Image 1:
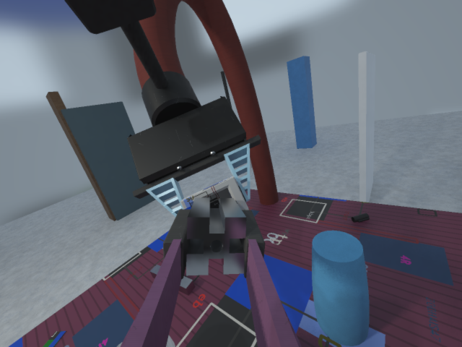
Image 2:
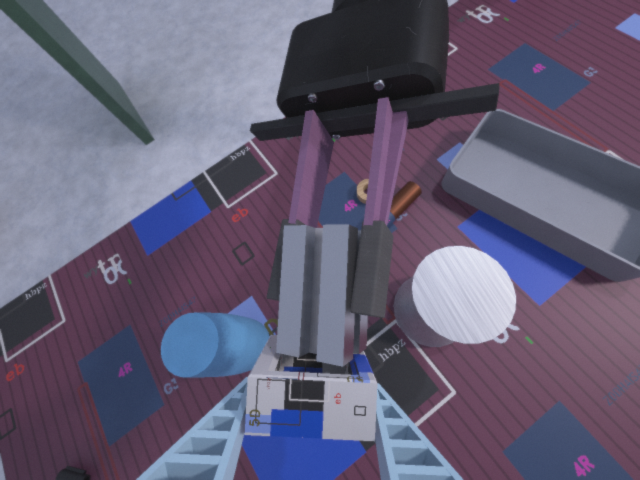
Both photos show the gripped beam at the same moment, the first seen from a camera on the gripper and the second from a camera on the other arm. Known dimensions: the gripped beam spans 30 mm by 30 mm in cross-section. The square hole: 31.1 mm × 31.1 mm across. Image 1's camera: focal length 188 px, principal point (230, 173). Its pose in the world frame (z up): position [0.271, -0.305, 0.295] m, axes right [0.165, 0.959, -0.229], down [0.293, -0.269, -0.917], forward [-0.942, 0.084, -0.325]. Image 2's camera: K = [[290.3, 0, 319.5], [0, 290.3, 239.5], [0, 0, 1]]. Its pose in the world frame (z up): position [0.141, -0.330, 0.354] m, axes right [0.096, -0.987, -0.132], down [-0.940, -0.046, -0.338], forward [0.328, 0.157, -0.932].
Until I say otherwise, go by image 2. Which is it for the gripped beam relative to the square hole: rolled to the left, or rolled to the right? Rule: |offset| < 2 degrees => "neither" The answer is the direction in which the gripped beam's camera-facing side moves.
left

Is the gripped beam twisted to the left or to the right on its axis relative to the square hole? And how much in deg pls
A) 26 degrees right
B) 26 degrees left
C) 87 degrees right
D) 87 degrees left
B

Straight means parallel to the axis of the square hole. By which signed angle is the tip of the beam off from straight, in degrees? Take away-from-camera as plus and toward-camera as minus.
-4°

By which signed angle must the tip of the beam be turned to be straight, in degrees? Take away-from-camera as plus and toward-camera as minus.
+4°
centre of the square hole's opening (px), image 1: (218, 213)
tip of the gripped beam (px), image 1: (214, 216)
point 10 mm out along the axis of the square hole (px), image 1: (218, 216)
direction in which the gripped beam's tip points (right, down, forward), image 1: [-0.11, -0.06, 0.99]
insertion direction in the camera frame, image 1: [-0.08, 0.01, 1.00]
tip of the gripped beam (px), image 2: (323, 350)
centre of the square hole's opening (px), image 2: (314, 355)
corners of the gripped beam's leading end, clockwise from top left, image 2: (276, 352), (309, 338), (366, 348), (343, 366)
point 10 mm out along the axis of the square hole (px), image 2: (315, 332)
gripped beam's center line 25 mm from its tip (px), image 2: (326, 293)
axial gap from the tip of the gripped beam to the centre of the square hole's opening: 2 mm
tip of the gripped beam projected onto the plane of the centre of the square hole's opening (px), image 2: (323, 355)
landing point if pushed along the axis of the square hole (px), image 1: (214, 215)

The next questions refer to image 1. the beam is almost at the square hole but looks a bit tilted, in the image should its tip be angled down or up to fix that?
its tip should be angled down.

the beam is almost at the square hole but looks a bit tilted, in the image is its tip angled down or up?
its tip is angled up.
